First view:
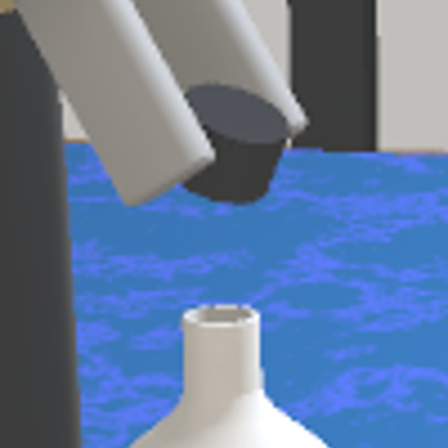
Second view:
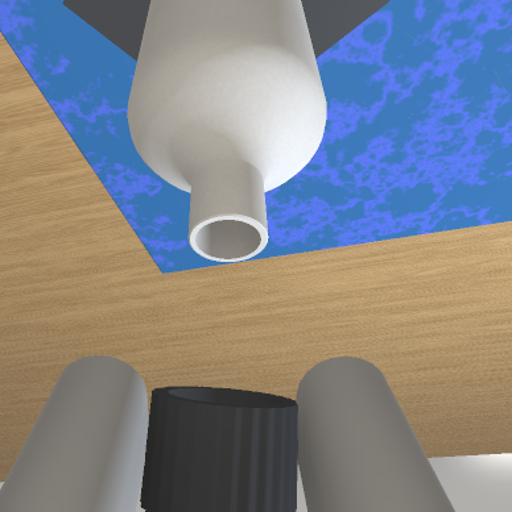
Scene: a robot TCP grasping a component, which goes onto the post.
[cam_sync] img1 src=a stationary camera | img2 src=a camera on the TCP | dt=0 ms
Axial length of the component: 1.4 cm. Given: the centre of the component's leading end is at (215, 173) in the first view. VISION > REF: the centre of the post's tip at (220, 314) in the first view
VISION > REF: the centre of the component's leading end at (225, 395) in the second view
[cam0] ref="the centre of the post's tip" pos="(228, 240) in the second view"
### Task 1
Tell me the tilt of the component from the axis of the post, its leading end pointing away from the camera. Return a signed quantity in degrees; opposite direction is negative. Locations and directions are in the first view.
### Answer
17.8

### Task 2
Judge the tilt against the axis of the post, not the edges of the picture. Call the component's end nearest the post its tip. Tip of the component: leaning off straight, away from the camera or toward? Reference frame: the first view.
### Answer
Away

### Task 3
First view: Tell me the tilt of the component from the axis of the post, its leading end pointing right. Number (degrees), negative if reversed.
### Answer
-18.9

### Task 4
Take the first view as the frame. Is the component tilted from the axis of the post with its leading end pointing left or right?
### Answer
left
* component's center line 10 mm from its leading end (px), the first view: (230, 131)
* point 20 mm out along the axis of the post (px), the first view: (218, 216)
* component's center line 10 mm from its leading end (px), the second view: (220, 471)
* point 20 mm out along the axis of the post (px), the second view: (229, 340)
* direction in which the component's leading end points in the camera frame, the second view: [0.08, -0.95, 0.29]
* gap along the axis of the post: 0.0287 m
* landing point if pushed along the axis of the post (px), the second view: (224, 240)
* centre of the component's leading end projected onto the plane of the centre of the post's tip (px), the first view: (218, 315)

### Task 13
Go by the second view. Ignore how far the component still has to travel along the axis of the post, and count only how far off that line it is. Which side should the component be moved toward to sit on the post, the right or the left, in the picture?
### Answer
right

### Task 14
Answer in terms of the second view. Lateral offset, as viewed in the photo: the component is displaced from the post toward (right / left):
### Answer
Left
